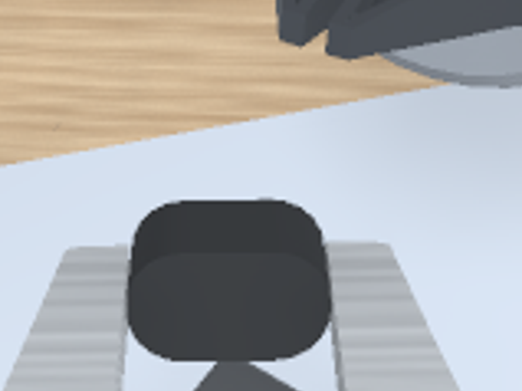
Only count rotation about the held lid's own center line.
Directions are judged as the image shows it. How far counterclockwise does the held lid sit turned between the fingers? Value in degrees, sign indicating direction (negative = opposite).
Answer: 0
